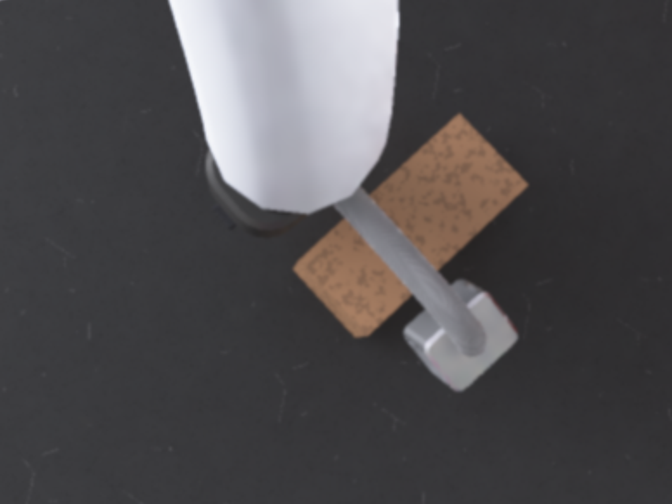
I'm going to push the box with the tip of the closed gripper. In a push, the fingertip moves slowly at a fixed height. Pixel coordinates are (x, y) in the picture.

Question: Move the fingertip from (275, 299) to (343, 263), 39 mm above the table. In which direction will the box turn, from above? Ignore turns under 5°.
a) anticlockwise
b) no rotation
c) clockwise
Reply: b
